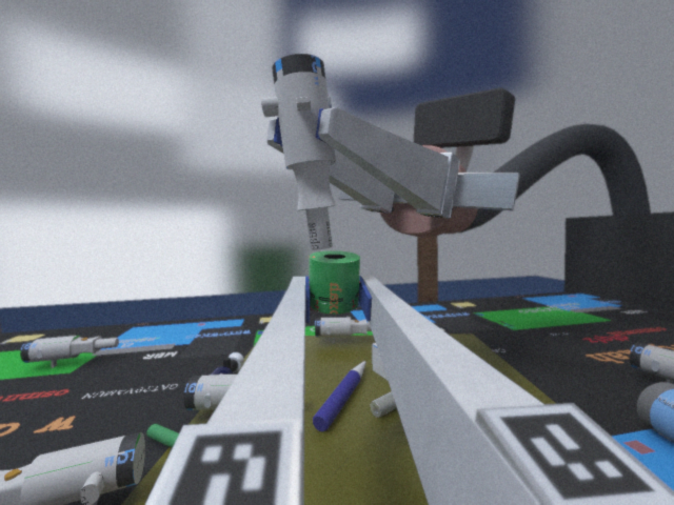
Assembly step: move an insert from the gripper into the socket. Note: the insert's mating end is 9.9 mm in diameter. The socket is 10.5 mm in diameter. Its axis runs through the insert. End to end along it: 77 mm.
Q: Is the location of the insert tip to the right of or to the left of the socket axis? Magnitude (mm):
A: left, 6.0 mm

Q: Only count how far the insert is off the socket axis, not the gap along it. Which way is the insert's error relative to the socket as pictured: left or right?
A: Left

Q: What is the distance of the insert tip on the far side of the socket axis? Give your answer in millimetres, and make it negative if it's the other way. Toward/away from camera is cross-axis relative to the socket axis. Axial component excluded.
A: -6.2

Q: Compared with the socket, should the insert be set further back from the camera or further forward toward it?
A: Further back

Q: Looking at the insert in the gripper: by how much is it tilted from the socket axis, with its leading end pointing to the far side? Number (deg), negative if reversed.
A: -6.1

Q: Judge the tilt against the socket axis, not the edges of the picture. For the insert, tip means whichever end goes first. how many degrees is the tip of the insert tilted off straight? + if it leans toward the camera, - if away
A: +6.1°

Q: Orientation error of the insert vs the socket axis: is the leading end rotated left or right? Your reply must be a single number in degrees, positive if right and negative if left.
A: 8.1

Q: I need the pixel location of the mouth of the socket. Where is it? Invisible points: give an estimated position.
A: (334, 256)

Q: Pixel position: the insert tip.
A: (321, 248)

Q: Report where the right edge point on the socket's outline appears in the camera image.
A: (345, 256)

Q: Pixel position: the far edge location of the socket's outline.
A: (334, 253)

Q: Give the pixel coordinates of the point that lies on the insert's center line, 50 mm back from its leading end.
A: (306, 134)

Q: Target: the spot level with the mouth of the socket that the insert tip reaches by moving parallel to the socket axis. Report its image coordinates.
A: (321, 259)

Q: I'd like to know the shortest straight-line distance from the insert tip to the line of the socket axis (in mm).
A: 8.6 mm
